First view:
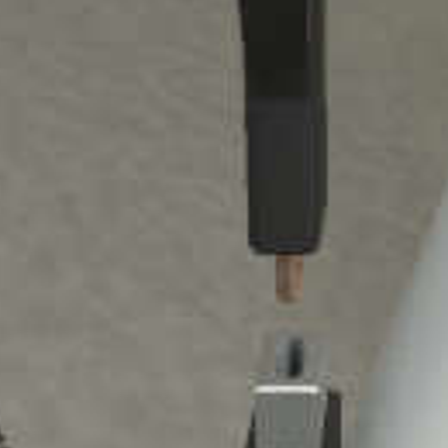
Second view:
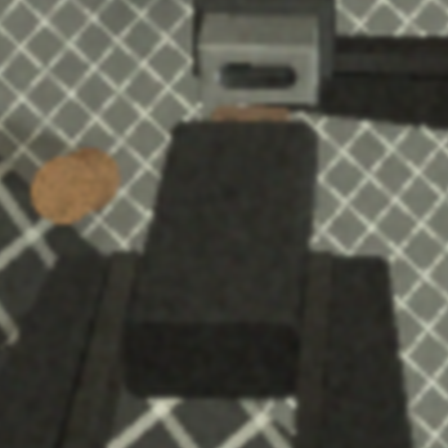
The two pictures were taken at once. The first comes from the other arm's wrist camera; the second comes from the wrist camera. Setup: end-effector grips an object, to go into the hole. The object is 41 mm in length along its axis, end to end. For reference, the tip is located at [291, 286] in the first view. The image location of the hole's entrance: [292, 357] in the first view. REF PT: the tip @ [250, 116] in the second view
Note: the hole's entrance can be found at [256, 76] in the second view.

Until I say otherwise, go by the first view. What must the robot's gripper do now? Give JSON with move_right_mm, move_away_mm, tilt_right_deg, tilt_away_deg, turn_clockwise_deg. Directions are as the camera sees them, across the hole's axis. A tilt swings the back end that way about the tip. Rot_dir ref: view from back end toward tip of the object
{"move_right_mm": 0.0, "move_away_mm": 0.0, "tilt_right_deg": 0, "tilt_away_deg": 0, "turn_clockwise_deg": 0}

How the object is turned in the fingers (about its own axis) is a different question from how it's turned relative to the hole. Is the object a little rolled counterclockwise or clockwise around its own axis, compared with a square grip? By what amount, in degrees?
0°
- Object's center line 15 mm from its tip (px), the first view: [288, 156]
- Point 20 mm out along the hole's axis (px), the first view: [289, 189]
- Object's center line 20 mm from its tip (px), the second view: [233, 222]
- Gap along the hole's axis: 9 mm
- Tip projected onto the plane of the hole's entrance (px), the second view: [256, 76]
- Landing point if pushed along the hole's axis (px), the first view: [292, 357]
